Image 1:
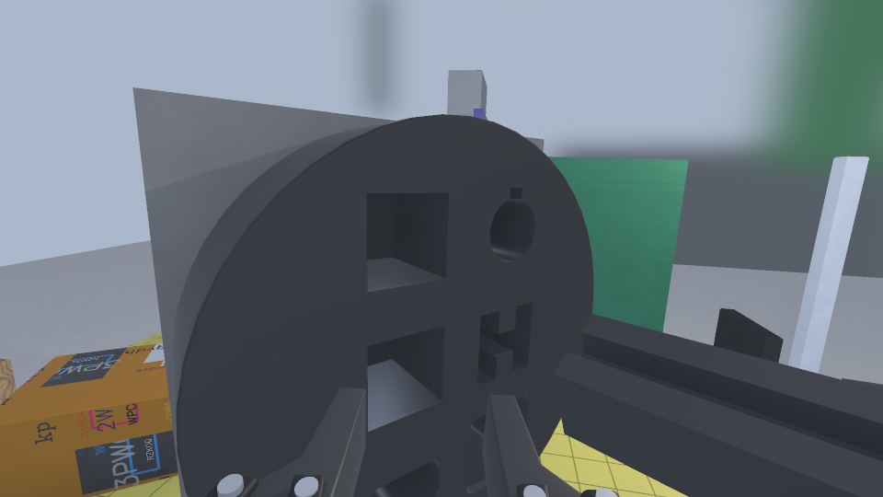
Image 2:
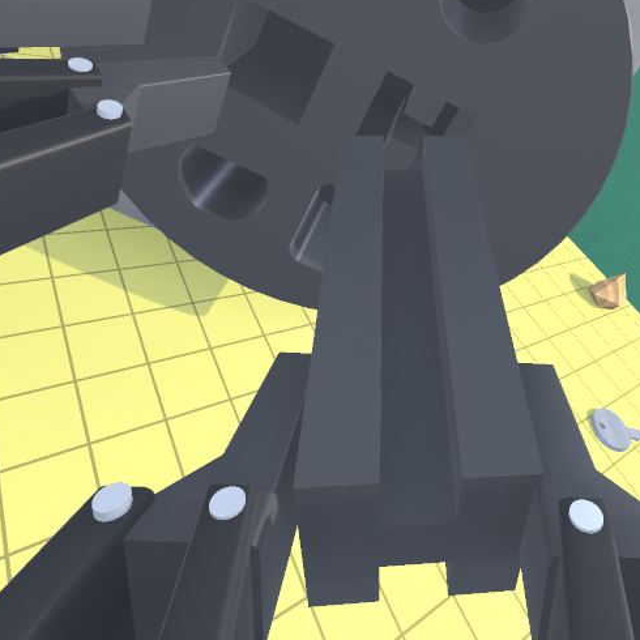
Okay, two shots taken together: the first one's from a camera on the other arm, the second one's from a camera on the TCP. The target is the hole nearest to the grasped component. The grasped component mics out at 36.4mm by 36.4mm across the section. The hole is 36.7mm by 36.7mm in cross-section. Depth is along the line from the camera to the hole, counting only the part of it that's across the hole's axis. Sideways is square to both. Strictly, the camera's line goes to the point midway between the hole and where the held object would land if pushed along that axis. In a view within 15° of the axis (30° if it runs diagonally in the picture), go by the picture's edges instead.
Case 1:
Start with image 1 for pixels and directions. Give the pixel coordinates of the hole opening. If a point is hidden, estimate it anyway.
[506, 343]

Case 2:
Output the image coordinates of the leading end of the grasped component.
[578, 373]

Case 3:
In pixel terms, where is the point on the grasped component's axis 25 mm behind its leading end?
[642, 397]

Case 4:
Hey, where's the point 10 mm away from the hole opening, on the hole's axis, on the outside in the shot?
[520, 350]

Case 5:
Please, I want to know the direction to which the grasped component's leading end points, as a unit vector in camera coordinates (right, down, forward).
[-0.73, -0.14, 0.67]

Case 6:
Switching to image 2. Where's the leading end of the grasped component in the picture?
[402, 186]

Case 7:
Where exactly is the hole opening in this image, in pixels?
[410, 133]

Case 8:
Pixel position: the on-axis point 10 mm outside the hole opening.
[406, 145]

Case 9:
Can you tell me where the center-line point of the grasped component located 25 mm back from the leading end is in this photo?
[404, 237]

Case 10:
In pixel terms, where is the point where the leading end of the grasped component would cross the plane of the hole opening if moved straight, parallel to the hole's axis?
[417, 131]

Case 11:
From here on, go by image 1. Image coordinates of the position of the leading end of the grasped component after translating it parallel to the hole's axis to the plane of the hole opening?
[509, 338]

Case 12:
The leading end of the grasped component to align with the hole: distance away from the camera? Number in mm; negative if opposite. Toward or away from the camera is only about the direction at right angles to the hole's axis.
-1

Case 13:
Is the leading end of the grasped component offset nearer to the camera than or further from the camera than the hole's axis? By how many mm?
1 mm further

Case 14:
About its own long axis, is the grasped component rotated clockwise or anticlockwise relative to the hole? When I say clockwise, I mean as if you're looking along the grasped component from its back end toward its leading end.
Anticlockwise

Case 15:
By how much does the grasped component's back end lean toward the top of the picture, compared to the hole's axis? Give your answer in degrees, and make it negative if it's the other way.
+5.9

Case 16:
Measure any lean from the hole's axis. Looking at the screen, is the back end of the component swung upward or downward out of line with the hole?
upward

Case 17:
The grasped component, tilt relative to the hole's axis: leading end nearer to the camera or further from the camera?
Nearer

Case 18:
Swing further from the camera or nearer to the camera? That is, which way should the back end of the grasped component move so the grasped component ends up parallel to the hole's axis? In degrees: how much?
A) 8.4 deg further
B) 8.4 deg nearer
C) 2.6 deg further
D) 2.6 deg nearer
B

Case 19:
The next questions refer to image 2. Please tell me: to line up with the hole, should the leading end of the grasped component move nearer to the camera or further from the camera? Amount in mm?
2 mm further

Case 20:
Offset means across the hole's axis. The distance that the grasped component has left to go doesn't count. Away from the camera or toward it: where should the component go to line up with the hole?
Away from it
